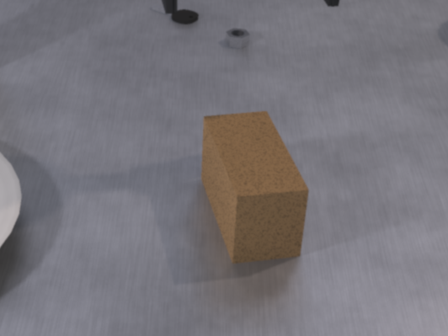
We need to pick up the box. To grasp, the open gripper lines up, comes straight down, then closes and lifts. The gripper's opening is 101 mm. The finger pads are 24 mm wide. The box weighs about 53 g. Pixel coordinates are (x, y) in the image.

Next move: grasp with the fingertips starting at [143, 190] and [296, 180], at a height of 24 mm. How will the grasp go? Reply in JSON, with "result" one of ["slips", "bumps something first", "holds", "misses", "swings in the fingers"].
{"result": "holds"}
